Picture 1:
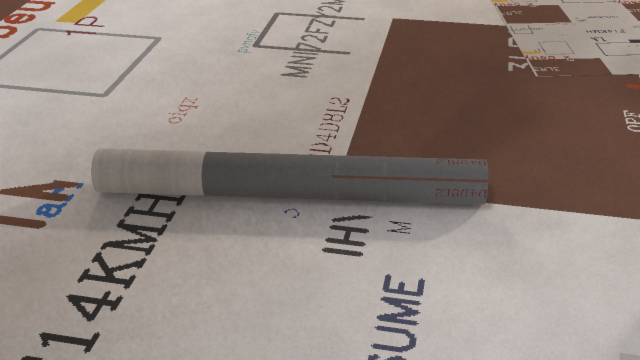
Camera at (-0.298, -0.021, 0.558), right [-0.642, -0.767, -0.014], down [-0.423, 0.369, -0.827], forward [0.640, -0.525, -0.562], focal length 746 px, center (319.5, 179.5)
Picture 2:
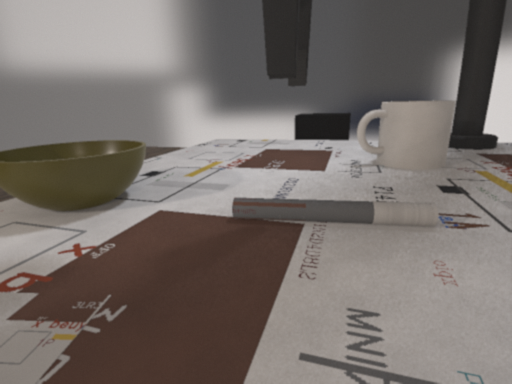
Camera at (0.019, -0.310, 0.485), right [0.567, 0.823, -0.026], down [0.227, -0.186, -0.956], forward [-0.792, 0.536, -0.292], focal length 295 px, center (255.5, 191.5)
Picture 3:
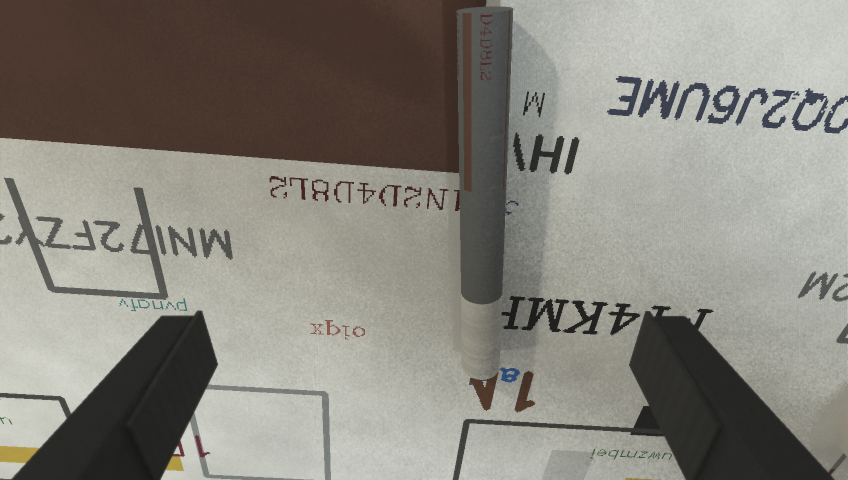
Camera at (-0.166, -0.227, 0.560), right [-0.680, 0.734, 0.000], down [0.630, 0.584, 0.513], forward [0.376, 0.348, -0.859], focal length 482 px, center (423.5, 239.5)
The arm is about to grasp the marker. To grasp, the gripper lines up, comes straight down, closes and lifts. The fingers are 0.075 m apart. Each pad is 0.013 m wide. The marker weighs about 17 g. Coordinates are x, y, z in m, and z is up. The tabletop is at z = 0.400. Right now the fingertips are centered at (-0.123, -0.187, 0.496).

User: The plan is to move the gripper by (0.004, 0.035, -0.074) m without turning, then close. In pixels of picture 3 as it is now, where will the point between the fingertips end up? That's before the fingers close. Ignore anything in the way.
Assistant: (491, 244)

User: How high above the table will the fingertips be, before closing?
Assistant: 0.021 m

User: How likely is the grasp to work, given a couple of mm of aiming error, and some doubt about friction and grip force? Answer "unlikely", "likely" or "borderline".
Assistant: unlikely
